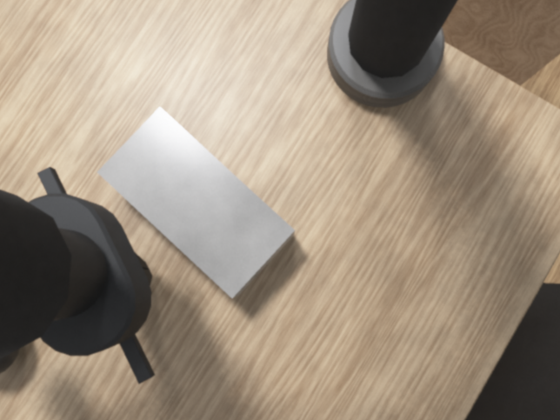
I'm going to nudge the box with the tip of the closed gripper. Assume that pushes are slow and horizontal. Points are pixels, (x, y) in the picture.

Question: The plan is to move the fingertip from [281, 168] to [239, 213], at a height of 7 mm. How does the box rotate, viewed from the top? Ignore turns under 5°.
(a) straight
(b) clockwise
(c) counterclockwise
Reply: b
